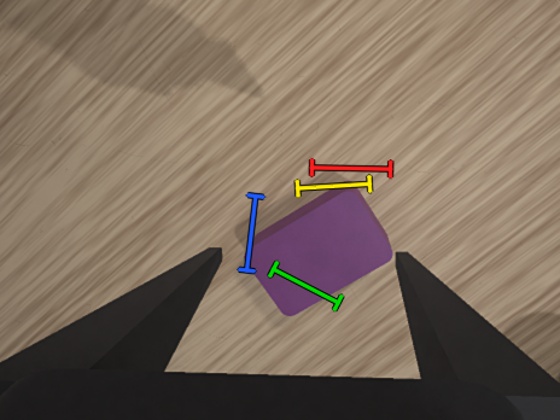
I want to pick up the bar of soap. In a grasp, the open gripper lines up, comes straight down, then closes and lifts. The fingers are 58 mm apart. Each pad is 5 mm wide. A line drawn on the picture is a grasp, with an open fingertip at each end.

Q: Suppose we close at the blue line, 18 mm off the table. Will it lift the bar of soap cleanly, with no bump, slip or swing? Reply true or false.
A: false
